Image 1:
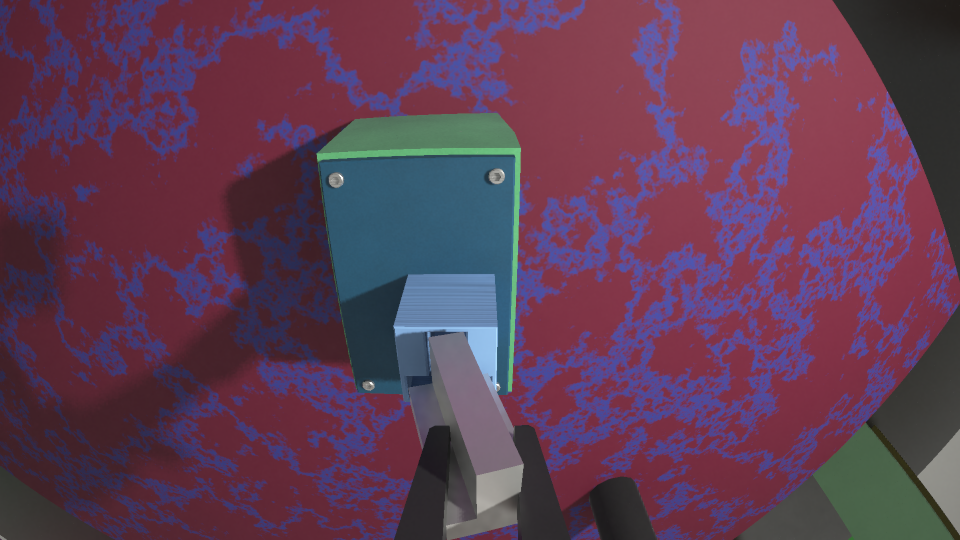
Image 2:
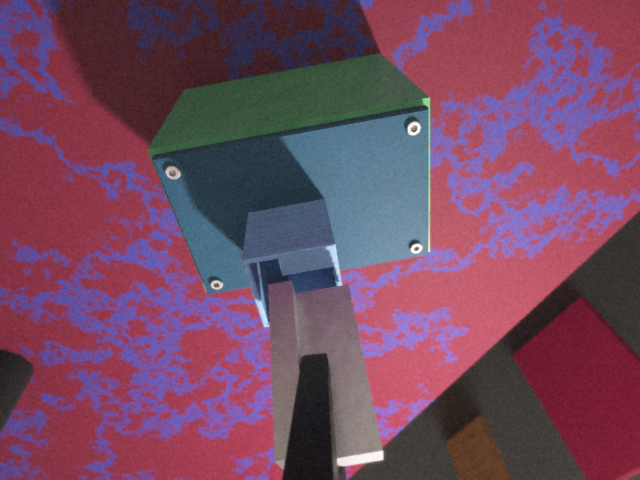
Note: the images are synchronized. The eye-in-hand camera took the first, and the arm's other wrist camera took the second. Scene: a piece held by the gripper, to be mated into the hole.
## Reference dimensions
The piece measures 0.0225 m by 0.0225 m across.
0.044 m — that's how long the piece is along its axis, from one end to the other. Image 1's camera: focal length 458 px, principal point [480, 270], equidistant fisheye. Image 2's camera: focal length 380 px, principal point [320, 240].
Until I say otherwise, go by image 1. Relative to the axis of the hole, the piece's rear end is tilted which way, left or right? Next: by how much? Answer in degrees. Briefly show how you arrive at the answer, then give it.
Tip at [447, 367]
30 mm back along its center line: [478, 451]
If it were straight, that would be at [440, 453]
The difference has a component of 38.2 px right
At about 4.55 px/mm, that's 38.2 / 4.55 = 8.4 mm
Its rear end leans asin(8.4 / 30) = 16° that way, so its tip points left
Answer: right, 16°
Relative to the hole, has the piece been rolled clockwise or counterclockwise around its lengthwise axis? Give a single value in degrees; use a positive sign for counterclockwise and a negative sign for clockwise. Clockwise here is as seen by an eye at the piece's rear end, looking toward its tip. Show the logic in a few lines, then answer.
Across its tip, its midline runs from [406, 375] to [487, 360]
Matched to the hole, that would run from [406, 375] to [487, 360]
So it's rolled about 0°
Answer: 0
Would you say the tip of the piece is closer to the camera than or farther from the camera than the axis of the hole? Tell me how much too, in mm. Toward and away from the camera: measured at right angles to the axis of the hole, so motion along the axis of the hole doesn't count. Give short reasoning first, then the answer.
Image 1: tip at [447, 367], hole at [447, 368]
Image 2: tip at [312, 298], hole at [297, 288]
Let g be the gap along the axis, d the offset away from image 1's camera, and s the offset to the right in image 1
s ≈ 0.2 mm
In image 1 it looks -0.1 mm out along the axis: 0.64 g + 0.76 d = -0.1
In image 2 it looks 4.6 mm across the axis (right is positive): -1.0 d + 0.02 s = 4.6
Solving: g = 5.3 mm, d = -4.6 mm
Answer: closer, 4.6 mm
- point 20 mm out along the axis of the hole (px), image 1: [442, 418]
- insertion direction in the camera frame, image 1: [0.00, -0.46, 0.89]
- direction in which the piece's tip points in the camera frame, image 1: [-0.28, -0.45, 0.85]
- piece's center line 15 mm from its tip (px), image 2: [318, 344]
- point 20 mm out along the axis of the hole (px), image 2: [300, 336]
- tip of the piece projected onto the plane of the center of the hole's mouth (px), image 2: [311, 287]
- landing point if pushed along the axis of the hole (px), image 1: [448, 355]
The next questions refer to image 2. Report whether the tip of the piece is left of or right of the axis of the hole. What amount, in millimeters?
right, 4.6 mm
